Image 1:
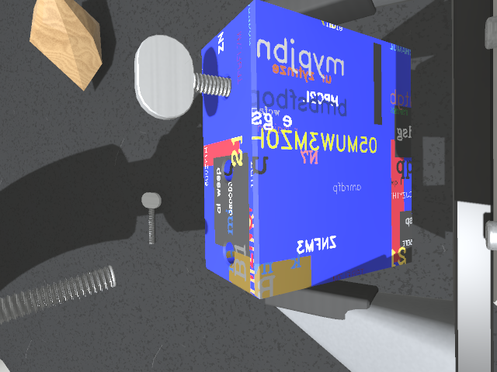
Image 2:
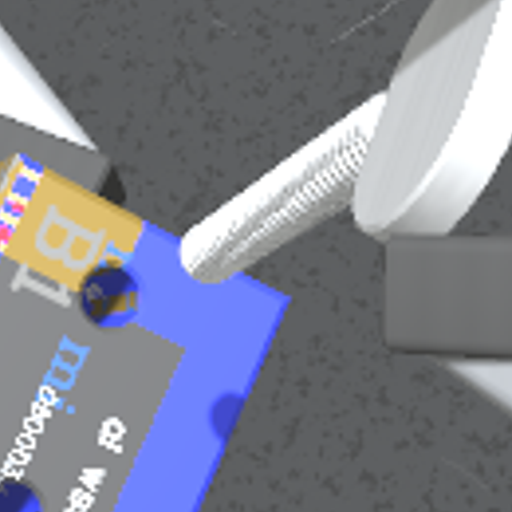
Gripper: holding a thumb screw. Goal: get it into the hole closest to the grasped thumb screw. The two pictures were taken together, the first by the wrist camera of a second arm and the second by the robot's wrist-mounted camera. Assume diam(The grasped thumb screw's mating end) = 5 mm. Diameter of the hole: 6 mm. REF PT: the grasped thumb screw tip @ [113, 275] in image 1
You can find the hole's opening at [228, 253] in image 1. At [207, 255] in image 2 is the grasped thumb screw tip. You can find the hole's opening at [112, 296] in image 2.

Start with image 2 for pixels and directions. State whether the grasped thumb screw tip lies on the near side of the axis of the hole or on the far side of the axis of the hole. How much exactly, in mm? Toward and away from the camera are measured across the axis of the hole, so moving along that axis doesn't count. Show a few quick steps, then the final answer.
Image 2: tip at [207, 255], hole at [112, 296]
Image 1: tip at [113, 275], hole at [228, 253]
Let g be the gap along the axis, d the offset away from image 2's camera, and s the offset downward in image 2
s ≈ -1.7 mm
In image 2 it looks 7.9 mm out along the axis: 0.3 g + 0.95 d + 0.02 s = 7.9
In image 1 it looks 25.7 mm out along the axis: 0.9 g + 0.4 d + 0.18 s = 25.7
Solving: g = 29.3 mm, d = -0.9 mm
Answer: Near side, 0.9 mm

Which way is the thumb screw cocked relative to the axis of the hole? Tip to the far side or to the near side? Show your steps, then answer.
Tip at [207, 255]
30 mm back along its center line: [379, 140]
If it were straight, that would be at [377, 215]
The difference has a component of 21.8 px to the far side
At about 14.07 px/mm, that's 21.8 / 14.07 = 1.5 mm
Its tail end leans asin(1.5 / 30) = 3° that way, so its tip points to the near side
Answer: Near side

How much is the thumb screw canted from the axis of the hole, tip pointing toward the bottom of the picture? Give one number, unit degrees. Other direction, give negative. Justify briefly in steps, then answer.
Tip at [207, 255]
30 mm back along its center line: [379, 140]
If it were straight, that would be at [377, 215]
The difference has a component of 72.6 px toward the top of the picture
At about 15.89 px/mm, that's 72.6 / 15.89 = 4.6 mm
Its tail end leans asin(4.6 / 30) = 9° that way, so its tip points toward the bottom of the picture
Answer: 9
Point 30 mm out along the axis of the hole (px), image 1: [109, 270]
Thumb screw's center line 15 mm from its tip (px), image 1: [31, 301]
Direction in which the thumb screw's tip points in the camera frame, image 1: [0.82, -0.17, 0.55]
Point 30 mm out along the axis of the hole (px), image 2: [226, 273]
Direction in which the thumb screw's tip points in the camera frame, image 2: [-0.42, 0.25, 0.87]
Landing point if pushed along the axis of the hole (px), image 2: [98, 281]
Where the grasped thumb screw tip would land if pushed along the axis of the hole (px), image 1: [231, 257]

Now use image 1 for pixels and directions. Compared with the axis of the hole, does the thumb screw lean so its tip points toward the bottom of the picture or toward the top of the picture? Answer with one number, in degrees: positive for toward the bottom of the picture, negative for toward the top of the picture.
-9
